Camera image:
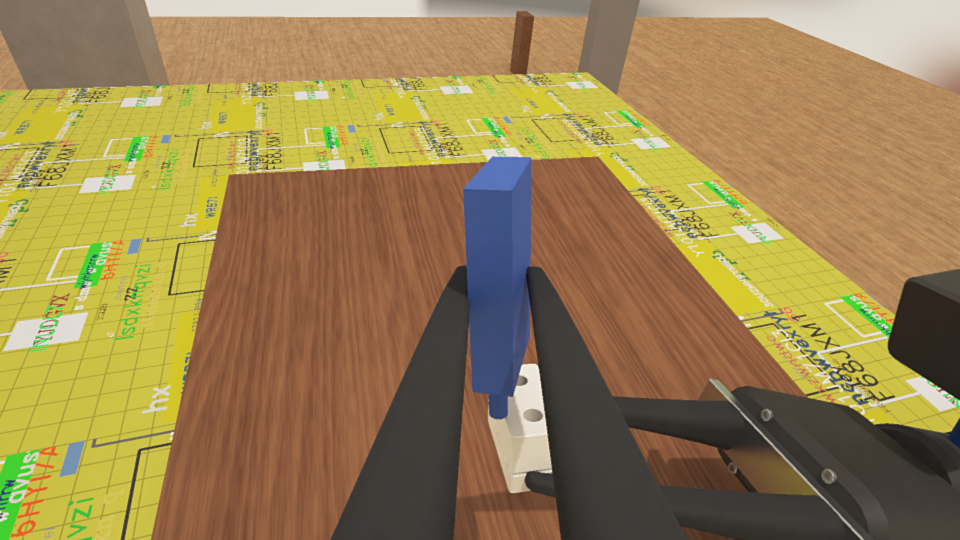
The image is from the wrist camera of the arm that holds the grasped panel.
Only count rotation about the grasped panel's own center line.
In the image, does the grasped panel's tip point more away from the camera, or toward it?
away
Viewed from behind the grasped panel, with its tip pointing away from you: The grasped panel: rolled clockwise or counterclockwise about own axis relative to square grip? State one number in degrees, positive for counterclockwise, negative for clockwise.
-12
